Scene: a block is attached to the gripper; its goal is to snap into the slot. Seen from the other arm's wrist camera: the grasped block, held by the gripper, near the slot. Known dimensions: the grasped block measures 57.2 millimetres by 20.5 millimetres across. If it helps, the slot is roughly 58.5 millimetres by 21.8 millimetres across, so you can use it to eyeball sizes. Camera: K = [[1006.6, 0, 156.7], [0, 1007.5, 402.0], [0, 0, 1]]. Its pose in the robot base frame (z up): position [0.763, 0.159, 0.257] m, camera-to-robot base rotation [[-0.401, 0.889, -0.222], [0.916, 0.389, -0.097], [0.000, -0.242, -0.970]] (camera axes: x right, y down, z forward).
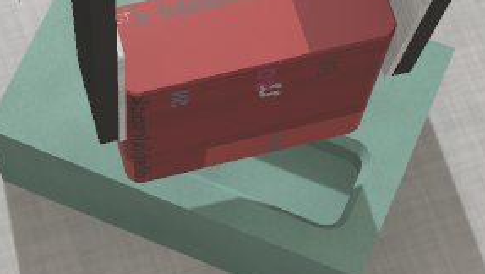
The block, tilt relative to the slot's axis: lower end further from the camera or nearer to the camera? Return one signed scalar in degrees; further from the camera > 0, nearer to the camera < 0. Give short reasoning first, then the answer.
Lower end at [235, 120]
30 mm back along its center line: [246, 46]
If it were straight, that would be at [246, 46]
The difference has a component of 0.0 px further from the camera
At about 4.25 px/mm, that's 0.0 / 4.25 = 0.0 mm
Its top leans asin(0.0 / 30) = 0° that way
Answer: 0
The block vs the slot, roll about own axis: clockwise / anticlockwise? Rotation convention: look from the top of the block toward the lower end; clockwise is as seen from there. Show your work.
Across its lower end, its midline runs from [120, 147] to [348, 93]
Matched to the slot, that would run from [127, 78] to [346, 164]
So it's rolled about 38° anticlockwise
Answer: Anticlockwise
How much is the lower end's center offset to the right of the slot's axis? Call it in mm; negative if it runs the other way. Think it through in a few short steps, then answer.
Lower end at [235, 120], slot at [242, 145]
Gap along the axis ≈ 12.6 mm
Pushed straight in, it lands at [231, 146]
Its miss has a component of 11.1 px to the left
Scale that way ≈ 4.02 px/mm
Offset = 11.1 / 4.02 = 2.8 mm
Answer: -2.8
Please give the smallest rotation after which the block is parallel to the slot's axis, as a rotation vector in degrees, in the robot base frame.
[0, 0, 0]
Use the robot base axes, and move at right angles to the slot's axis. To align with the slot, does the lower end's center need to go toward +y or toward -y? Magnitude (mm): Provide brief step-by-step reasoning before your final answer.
Move to the right ≈ 2.8 mm, along [-0.25, 0.97, 0.00]
Move further from the camera ≈ 0.7 mm, along [-0.97, -0.25, 0.00]
y: 2.8 × 0.97 + 0.7 × -0.25 = 2.5 mm
Answer: 2.5 mm +y
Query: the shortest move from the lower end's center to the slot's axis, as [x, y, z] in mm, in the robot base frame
[-1.3, 2.5, 0.0]
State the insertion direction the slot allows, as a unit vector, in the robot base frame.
[0.00, 0.00, -1.00]
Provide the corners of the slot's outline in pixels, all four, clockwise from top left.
[153, 68], [368, 152], [336, 226], [117, 139]
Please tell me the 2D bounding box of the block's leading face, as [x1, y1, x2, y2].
[110, 58, 360, 184]
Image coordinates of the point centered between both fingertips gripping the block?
[244, 68]
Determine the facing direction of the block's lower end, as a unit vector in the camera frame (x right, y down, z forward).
[0.00, 0.24, 0.97]
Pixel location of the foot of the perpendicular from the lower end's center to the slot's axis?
[247, 119]
